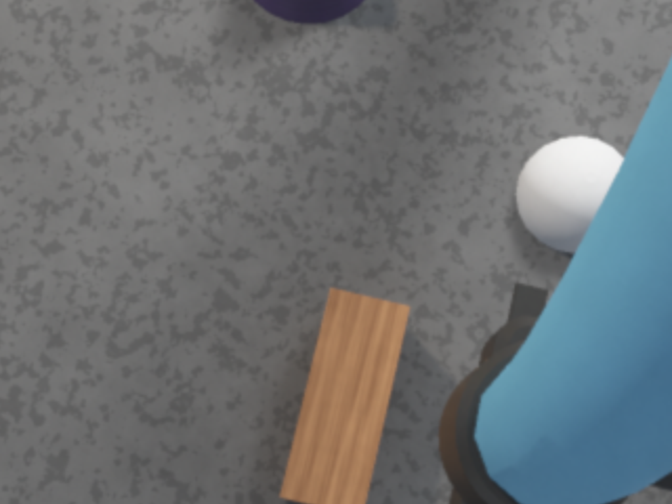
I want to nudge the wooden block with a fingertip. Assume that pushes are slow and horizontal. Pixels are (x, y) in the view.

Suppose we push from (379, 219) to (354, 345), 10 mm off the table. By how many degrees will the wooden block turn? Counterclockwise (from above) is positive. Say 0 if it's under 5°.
0
